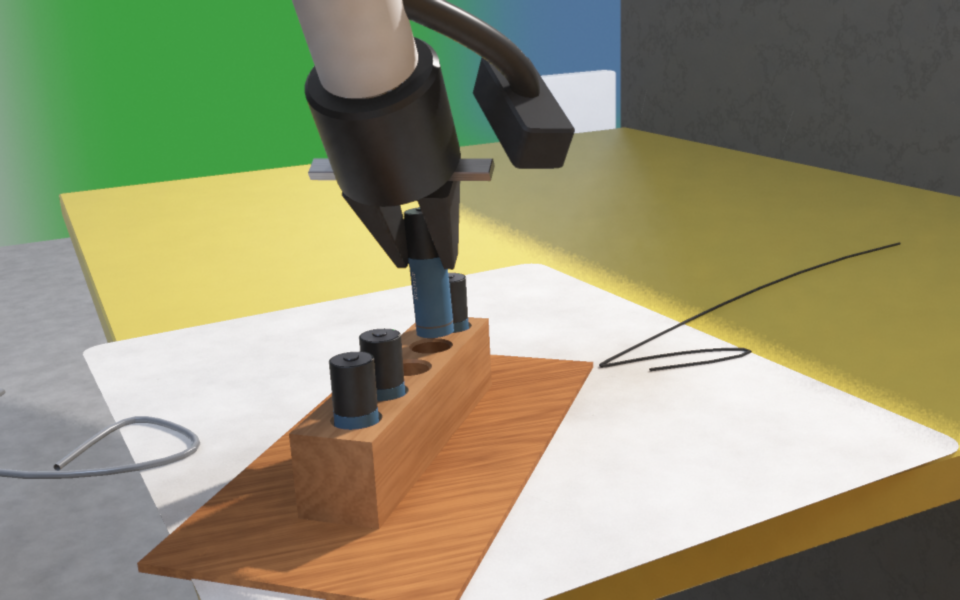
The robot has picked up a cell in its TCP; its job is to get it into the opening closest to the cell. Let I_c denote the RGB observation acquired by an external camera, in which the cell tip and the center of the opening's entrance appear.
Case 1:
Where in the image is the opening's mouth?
[431, 345]
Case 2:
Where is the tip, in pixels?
[435, 332]
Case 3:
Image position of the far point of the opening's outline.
[430, 339]
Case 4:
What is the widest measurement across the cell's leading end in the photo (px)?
37 px
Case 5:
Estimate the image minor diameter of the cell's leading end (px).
12 px
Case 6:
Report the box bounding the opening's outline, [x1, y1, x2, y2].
[411, 339, 450, 352]
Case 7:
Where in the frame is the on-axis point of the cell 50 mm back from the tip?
[426, 245]
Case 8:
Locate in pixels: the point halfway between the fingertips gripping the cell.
[427, 261]
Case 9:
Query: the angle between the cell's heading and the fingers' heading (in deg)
33°
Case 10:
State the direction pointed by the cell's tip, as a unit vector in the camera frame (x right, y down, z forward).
[0.09, 0.96, 0.28]
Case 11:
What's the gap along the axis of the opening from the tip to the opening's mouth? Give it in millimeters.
8 mm
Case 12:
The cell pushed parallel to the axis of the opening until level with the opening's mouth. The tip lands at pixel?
[436, 345]
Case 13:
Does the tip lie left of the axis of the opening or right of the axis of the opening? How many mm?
Right, 3 mm
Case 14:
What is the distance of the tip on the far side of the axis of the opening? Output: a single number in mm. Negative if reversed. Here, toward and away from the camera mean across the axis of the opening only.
0
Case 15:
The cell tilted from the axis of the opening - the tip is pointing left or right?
Right
